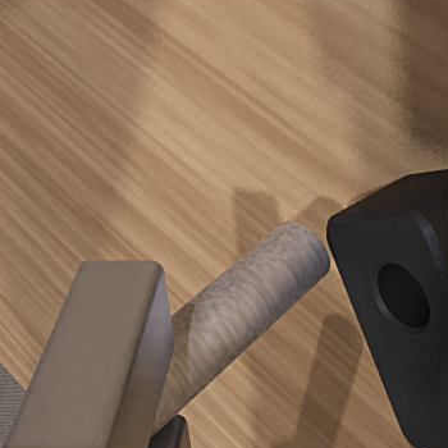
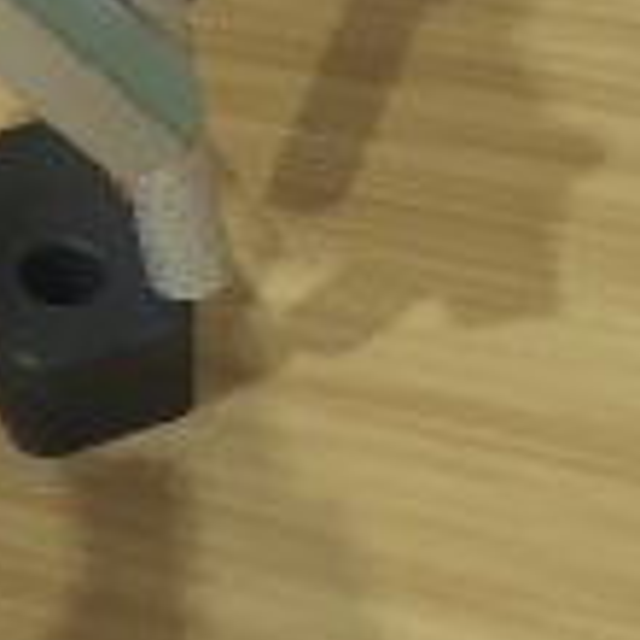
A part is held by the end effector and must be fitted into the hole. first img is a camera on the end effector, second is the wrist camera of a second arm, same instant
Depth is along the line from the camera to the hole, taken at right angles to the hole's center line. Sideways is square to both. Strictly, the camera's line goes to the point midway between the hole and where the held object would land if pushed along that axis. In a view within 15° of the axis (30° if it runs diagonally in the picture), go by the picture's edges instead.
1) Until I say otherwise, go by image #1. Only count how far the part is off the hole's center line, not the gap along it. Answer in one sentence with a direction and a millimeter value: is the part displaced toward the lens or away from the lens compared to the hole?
It is displaced 8.3 mm away from the lens.
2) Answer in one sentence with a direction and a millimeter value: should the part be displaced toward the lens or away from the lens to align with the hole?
It should be displaced 8.3 mm toward the lens.
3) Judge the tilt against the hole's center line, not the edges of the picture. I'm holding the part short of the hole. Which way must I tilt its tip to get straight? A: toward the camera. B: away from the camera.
A
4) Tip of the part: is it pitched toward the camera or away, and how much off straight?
Away, 2°
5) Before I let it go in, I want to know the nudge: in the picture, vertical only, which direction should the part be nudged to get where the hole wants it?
Down
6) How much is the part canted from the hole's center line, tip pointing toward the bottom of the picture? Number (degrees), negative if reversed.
-10
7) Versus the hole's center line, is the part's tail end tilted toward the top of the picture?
No
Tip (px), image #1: (303, 249)
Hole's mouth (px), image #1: (399, 298)
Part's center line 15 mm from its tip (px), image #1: (233, 311)
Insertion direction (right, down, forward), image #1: [0.69, -0.41, 0.60]
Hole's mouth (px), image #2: (61, 271)
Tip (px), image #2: (189, 272)
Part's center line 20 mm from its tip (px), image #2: (164, 132)
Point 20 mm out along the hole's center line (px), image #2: (58, 146)
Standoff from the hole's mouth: 4.4 mm
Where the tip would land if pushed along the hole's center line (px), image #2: (189, 299)
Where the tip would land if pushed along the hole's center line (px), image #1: (325, 237)
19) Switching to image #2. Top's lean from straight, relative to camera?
6° away from the camera.
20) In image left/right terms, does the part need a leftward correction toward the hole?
Yes
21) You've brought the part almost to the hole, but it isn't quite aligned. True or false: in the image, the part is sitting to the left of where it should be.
False
